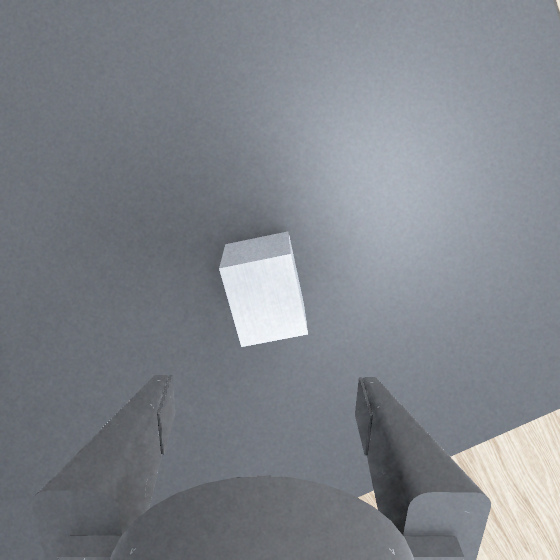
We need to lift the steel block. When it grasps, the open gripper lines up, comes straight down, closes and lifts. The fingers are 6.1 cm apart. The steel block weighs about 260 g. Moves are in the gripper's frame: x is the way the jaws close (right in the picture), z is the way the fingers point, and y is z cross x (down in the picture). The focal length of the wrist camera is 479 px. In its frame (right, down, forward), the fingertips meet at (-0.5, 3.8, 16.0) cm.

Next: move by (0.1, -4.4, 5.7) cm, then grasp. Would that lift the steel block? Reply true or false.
false

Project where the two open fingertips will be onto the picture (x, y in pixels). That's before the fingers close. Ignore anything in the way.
(194, 216) and (345, 219)

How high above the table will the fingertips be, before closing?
2.1 cm

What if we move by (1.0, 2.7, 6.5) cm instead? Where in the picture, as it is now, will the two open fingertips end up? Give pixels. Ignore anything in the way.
(223, 356) and (350, 357)
